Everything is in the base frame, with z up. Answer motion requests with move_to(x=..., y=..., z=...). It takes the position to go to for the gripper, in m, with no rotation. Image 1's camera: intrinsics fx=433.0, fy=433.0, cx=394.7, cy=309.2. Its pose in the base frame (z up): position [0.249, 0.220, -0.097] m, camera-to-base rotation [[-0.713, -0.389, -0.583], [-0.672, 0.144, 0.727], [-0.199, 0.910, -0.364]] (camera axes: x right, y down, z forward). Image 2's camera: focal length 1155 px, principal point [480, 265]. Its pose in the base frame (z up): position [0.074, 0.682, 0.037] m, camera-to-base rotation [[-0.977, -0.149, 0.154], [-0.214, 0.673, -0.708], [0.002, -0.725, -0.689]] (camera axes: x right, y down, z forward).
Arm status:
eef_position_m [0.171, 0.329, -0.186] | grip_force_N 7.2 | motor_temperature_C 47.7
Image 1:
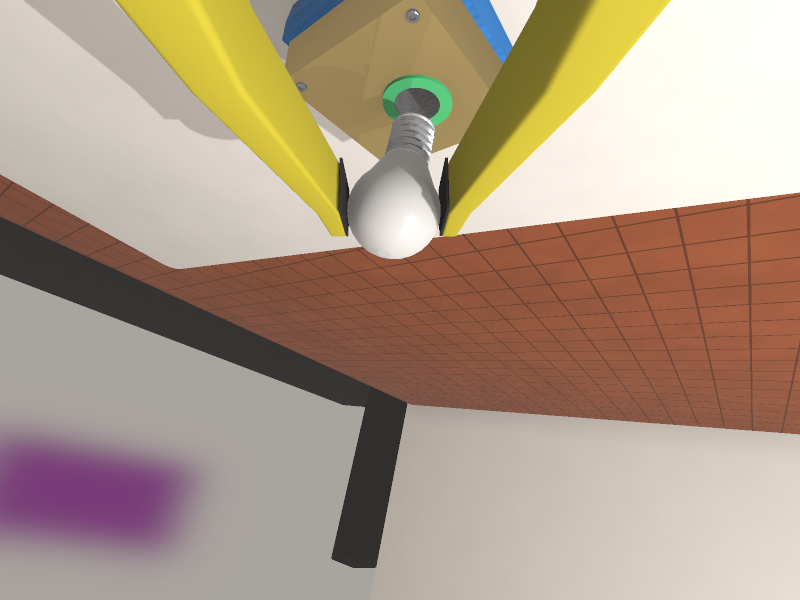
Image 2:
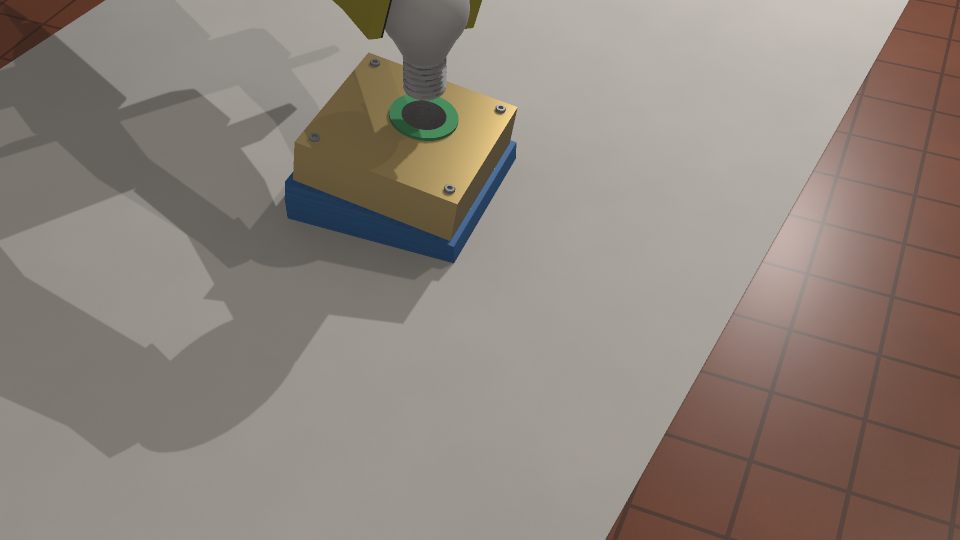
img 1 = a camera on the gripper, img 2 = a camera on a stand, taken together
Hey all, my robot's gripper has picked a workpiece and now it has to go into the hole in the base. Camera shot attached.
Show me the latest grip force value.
7.2 N
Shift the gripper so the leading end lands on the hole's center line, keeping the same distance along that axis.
move_to(x=0.170, y=0.330, z=-0.186)
